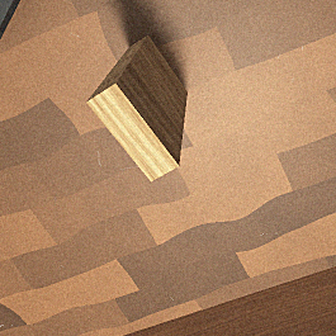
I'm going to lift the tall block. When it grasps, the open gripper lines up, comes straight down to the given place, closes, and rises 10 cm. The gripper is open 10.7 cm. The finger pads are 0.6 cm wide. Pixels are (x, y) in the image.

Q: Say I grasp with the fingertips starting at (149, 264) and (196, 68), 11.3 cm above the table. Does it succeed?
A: No.
